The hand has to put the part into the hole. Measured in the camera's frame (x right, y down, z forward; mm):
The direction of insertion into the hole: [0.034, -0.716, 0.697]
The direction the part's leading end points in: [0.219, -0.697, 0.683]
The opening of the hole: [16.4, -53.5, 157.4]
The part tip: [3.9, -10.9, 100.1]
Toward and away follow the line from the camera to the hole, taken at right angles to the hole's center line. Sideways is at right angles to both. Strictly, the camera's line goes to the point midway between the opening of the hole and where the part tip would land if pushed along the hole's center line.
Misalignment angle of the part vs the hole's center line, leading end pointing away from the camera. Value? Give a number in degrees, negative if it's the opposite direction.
1

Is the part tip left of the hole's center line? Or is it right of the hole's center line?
Left

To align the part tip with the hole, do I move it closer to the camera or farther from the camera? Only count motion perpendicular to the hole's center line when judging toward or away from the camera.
Farther

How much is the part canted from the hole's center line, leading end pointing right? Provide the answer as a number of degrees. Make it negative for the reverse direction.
11
